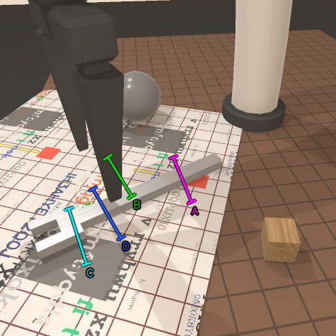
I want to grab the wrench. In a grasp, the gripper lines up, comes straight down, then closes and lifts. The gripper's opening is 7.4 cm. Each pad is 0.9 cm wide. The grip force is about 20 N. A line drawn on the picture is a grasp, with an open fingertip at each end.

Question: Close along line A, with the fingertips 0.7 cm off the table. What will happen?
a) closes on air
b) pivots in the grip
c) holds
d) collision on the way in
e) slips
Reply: b
